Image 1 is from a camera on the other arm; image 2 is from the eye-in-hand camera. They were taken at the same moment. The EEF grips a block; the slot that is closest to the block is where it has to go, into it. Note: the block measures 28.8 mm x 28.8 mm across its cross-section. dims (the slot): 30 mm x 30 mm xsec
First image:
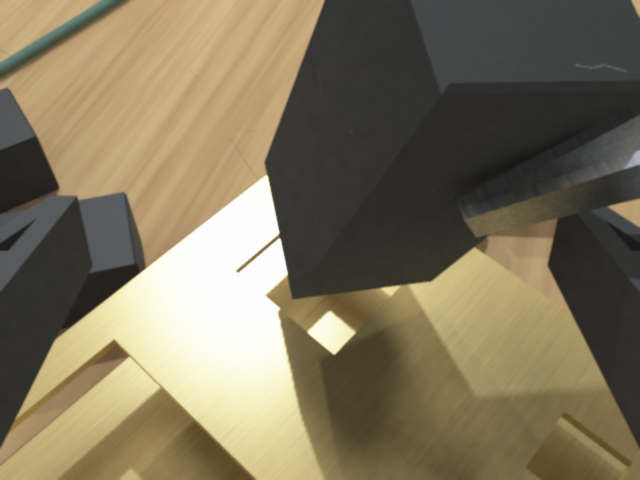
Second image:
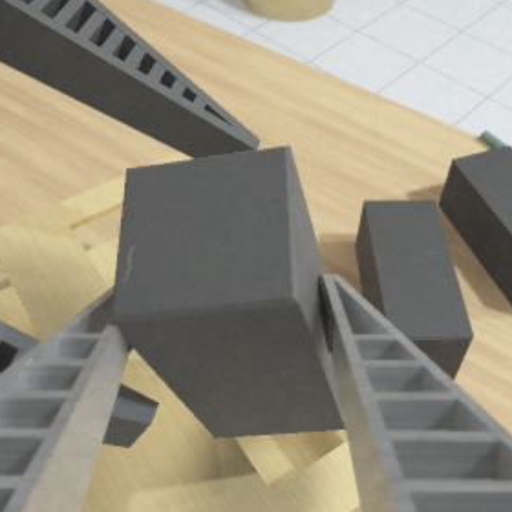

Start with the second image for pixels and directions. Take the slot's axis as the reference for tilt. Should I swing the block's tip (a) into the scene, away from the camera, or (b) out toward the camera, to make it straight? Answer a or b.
b

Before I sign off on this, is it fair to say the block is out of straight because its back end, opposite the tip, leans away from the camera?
No

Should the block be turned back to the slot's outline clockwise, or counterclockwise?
counterclockwise

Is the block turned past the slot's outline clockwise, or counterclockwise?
clockwise

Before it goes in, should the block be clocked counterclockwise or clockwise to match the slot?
counterclockwise

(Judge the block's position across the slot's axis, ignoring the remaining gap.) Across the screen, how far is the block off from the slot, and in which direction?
3 mm to the left

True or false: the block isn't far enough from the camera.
True

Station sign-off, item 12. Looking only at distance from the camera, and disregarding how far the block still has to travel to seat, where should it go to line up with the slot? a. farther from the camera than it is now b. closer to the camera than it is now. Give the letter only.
a

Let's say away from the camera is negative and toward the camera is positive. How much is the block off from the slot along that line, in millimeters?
+2 mm

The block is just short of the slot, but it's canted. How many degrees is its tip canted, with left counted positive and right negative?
-12°
